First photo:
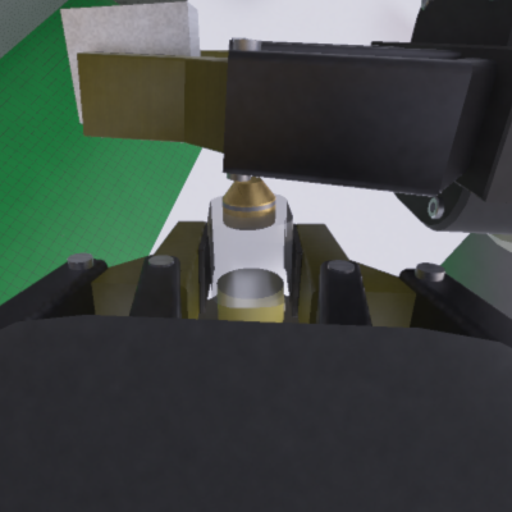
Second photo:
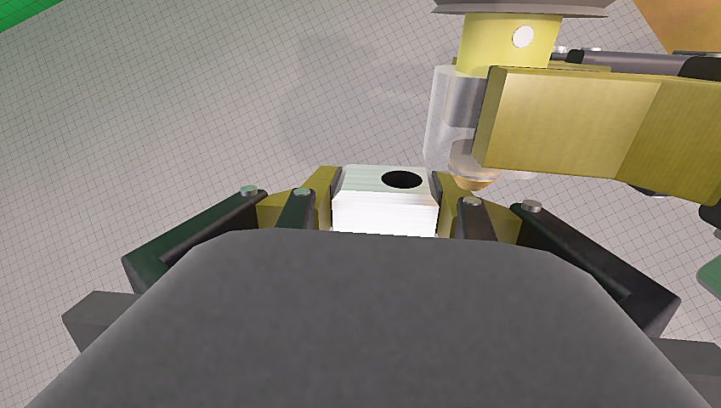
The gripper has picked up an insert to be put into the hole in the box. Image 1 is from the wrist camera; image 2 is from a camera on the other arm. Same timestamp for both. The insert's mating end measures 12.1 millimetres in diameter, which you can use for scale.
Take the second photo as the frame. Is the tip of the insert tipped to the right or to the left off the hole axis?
Left

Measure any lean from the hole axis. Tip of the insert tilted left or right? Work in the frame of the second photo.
Left

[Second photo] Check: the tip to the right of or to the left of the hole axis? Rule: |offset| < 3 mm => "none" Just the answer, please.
Right

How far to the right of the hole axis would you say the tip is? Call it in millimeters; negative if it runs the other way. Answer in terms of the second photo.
18.9

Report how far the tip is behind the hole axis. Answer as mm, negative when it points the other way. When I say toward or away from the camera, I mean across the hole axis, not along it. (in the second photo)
-21.0

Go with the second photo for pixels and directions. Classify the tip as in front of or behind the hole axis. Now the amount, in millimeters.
In front, 21.0 mm

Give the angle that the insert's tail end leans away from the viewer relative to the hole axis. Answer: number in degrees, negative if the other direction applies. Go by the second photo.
0
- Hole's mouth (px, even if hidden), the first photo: [147, 122]
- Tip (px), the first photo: [248, 179]
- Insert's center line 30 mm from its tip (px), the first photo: [250, 298]
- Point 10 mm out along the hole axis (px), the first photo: [152, 163]
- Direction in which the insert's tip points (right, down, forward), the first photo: [-0.05, -0.90, -0.43]
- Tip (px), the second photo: [469, 185]
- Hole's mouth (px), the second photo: [401, 179]
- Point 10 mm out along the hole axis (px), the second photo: [404, 150]
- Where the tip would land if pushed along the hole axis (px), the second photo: [461, 221]
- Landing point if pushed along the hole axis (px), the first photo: [247, 129]
